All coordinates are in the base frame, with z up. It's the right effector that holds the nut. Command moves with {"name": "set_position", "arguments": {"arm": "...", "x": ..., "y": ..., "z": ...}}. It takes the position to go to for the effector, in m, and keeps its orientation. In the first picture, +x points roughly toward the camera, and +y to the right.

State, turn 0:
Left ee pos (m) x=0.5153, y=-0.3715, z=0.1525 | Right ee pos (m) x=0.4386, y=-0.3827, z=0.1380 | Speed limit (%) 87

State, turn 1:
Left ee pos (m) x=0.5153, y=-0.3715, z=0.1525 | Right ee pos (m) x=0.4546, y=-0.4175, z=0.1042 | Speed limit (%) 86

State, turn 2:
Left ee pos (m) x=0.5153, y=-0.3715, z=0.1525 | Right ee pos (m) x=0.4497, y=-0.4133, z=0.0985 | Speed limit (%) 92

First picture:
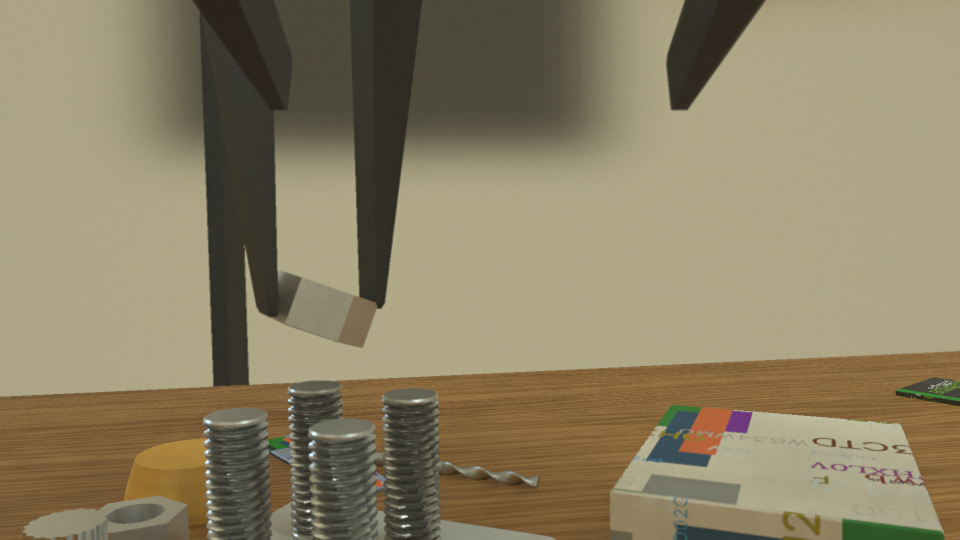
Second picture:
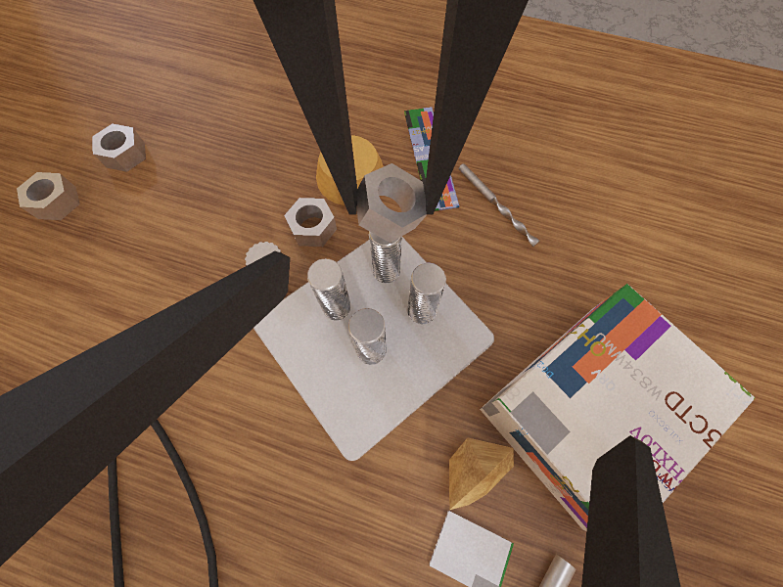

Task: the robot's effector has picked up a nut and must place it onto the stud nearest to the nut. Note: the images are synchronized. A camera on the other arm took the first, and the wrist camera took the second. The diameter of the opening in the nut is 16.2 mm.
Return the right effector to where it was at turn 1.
{"name": "set_position", "arguments": {"arm": "right", "x": 0.4546, "y": -0.4175, "z": 0.1042}}
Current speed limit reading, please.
92%
